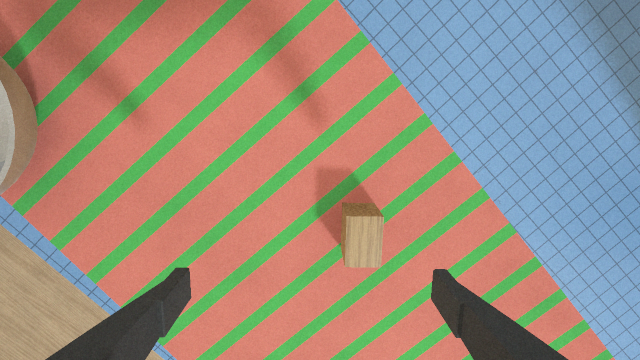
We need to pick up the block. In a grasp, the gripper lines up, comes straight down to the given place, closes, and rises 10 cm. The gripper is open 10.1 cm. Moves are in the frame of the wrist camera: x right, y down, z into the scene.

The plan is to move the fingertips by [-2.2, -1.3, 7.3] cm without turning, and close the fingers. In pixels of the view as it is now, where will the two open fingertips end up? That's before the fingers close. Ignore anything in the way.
[199, 227] and [358, 229]

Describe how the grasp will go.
A finger hits the block on the way in.
